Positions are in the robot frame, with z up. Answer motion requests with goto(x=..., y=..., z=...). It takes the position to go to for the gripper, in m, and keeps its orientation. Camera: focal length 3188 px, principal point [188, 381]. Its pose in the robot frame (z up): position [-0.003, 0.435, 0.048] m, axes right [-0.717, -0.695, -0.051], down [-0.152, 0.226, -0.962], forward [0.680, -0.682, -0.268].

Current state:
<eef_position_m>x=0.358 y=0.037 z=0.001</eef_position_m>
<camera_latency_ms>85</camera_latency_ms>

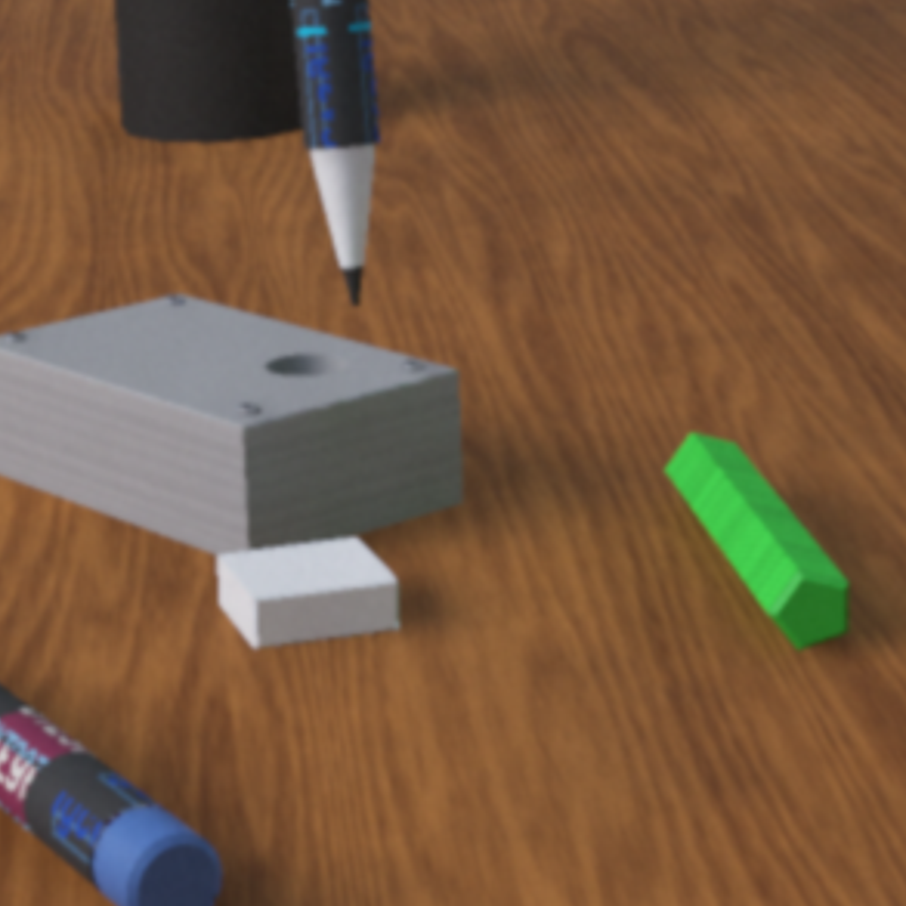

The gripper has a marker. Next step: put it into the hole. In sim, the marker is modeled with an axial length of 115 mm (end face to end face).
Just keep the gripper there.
goto(x=0.358, y=0.037, z=0.001)
